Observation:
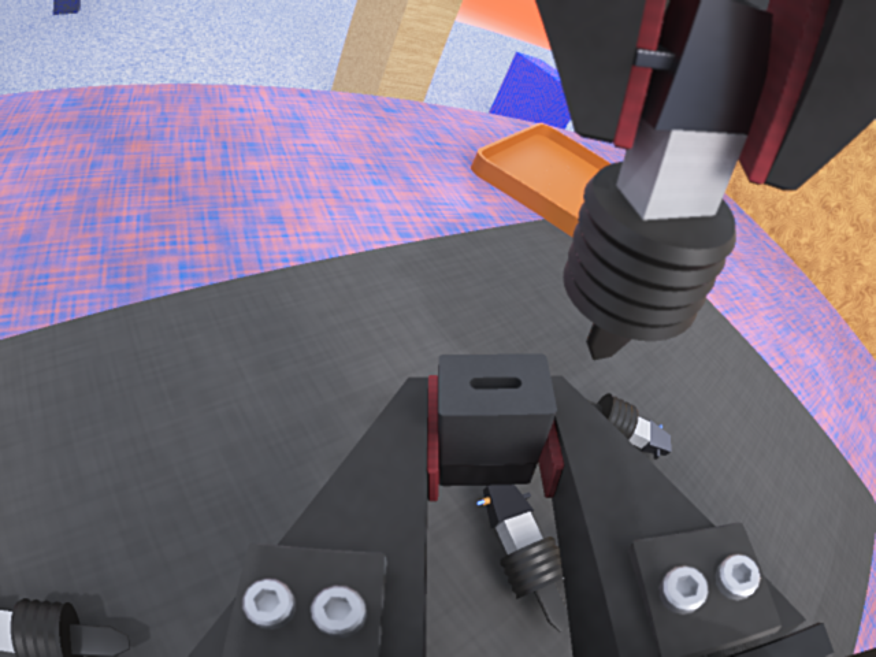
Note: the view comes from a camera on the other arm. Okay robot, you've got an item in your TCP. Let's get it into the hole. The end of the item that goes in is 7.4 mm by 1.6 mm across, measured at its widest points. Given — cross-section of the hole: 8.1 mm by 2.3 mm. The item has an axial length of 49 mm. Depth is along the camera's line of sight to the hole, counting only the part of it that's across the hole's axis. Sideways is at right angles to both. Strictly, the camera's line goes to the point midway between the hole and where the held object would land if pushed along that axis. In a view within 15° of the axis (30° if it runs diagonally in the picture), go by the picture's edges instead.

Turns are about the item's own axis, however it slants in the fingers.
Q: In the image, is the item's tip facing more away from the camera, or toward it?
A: away

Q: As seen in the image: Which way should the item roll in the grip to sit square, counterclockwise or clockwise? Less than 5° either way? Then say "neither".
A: clockwise

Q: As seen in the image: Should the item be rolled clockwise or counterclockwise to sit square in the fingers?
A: clockwise

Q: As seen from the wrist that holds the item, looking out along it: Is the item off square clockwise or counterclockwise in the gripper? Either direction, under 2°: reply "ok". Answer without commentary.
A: counterclockwise
